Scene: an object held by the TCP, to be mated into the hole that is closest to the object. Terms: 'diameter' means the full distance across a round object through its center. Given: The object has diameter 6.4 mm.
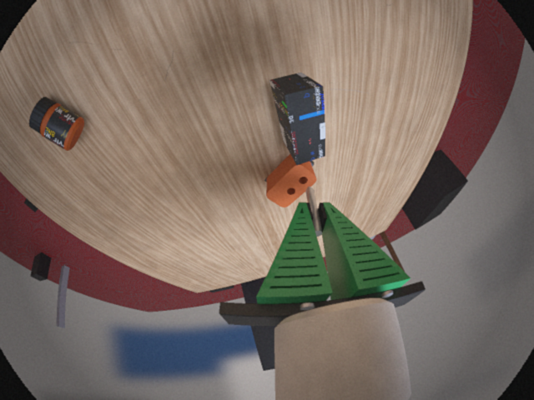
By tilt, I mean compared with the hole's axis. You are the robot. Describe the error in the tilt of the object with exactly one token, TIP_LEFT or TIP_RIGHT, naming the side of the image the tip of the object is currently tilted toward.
TIP_RIGHT
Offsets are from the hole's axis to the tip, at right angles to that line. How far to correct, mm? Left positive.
3.1 mm
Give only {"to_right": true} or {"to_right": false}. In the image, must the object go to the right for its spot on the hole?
{"to_right": false}
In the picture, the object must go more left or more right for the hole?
More left
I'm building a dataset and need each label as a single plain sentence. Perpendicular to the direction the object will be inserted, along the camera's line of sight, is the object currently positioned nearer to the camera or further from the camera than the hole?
It is positioned nearer to the camera.
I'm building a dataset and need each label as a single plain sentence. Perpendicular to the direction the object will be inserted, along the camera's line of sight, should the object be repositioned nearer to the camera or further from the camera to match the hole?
It should be repositioned further from the camera.
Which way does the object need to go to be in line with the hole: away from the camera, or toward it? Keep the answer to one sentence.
It needs to go away from the camera.
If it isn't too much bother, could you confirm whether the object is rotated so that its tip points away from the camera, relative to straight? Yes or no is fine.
No
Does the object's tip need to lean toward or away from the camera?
It needs to lean away from the camera.
